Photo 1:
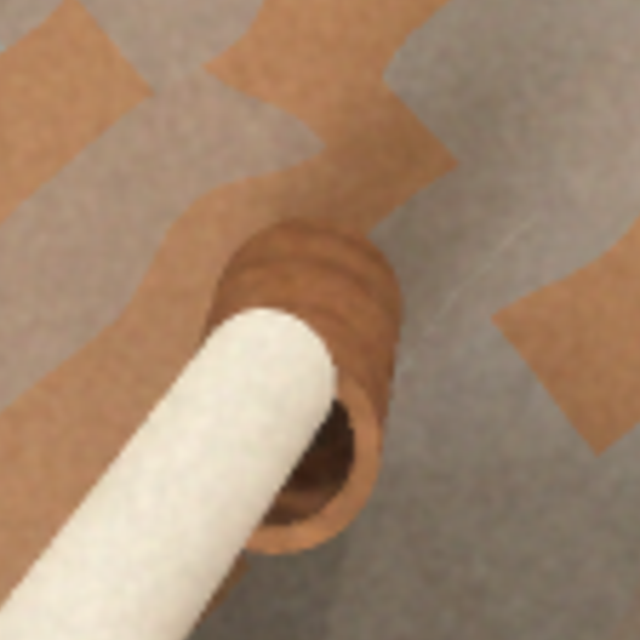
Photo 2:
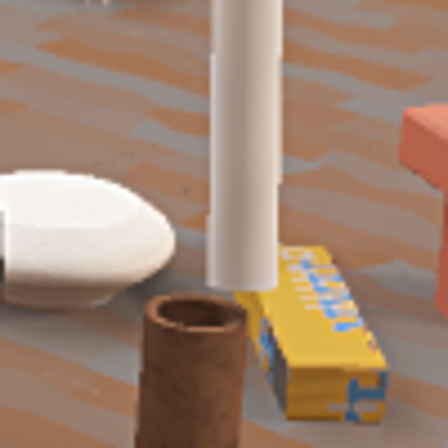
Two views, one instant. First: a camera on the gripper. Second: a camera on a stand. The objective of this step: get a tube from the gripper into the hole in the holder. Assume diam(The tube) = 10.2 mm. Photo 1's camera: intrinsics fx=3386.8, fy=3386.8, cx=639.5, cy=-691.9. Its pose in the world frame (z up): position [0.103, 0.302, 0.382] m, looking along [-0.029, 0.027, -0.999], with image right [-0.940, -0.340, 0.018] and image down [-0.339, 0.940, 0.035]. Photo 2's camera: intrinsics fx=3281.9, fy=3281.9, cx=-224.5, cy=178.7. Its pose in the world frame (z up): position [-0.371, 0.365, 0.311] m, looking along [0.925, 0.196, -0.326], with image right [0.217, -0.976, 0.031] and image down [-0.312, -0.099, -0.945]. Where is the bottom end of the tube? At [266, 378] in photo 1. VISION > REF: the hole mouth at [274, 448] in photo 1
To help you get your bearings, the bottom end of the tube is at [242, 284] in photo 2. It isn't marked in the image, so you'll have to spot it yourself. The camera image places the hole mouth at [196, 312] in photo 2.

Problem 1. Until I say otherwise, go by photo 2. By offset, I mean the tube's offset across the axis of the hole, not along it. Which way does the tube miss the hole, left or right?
right
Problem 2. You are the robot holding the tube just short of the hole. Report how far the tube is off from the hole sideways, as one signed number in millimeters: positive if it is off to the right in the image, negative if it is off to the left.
+6 mm
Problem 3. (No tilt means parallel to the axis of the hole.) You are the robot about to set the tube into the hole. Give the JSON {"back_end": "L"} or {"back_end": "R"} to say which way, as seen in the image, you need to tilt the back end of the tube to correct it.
{"back_end": "R"}
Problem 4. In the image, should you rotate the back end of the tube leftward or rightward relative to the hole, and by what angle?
Rightward, 4°
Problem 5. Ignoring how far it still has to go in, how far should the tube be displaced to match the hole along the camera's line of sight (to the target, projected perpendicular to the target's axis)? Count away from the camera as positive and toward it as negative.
-2 mm
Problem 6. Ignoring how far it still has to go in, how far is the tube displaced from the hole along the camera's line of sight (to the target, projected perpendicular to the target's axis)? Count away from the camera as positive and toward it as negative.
+2 mm
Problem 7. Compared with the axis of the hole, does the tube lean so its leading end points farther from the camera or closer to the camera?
Closer
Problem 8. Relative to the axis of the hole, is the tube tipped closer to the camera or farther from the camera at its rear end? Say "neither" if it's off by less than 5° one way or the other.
Farther
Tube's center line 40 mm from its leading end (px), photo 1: [99, 616]
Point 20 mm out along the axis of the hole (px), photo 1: [248, 557]
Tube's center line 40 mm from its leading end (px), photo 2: [246, 20]
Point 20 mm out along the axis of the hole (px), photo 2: [206, 186]
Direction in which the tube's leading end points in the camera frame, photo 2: [0.01, 0.99, 0.17]
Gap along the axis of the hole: 4 mm
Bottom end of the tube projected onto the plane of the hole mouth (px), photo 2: [240, 310]
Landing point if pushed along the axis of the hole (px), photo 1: [271, 358]
